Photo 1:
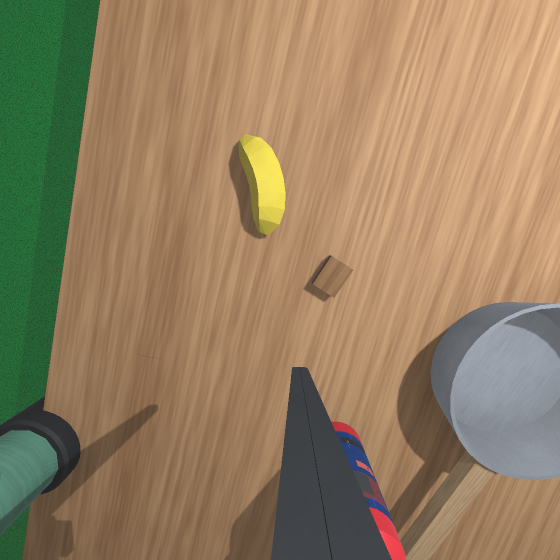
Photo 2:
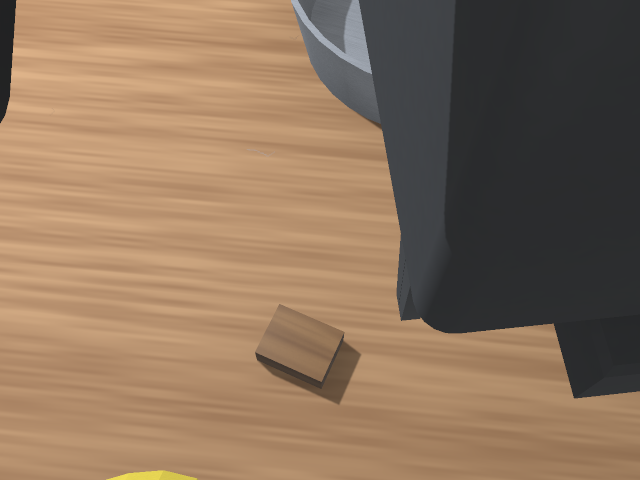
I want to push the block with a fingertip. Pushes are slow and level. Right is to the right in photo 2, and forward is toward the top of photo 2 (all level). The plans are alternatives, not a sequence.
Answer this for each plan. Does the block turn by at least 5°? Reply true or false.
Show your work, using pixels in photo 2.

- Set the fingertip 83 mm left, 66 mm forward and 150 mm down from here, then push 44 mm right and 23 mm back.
Center of mass: [300, 346]
Path: [187, 288] to [279, 334]
The line of the push goes through the center of mass.
That leaves almost no lever to turn it.
Answer: false

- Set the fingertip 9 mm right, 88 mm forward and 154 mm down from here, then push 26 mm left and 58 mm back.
Center of mass: [300, 346]
Path: [378, 249] to [326, 363]
Looking along the push, its line passes 14 mm left of the center of mass.
Pushing on the left turns it clockwise.
Answer: true
